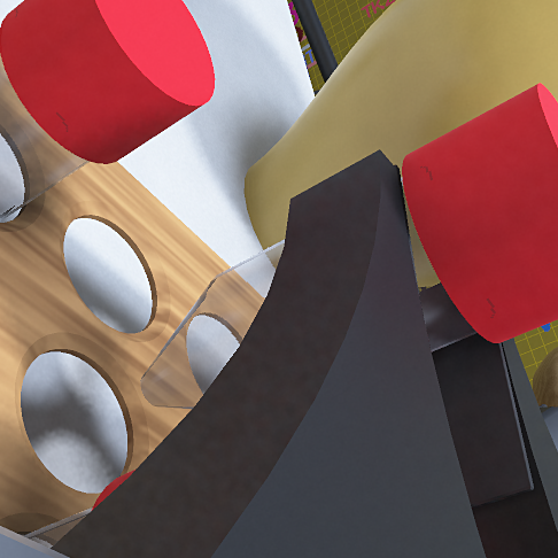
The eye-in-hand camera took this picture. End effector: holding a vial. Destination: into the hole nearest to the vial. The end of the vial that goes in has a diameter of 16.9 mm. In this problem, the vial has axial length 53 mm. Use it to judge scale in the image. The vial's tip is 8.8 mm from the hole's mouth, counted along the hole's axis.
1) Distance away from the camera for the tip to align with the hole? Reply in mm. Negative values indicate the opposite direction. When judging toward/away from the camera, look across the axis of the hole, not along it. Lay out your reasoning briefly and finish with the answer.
Tip at [153, 389], hole at [86, 416]
Gap along the axis ≈ 8.8 mm
Pushed straight in, it lands at [100, 414]
Its miss has a component of 12.7 px further from the camera
Scale that way ≈ 5.49 px/mm
Offset = 12.7 / 5.49 = 2.3 mm
Answer: -2.3
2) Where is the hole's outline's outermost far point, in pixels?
[129, 395]
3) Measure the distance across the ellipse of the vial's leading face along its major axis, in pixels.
36 px
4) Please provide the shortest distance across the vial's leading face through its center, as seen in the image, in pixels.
21 px
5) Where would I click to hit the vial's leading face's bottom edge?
[160, 405]
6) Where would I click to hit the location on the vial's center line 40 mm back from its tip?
[456, 246]
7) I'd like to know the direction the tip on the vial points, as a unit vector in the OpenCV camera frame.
[-0.79, 0.40, 0.46]
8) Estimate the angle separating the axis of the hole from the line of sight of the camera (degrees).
49°
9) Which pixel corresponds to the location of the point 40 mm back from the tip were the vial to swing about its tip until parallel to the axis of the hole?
[456, 245]
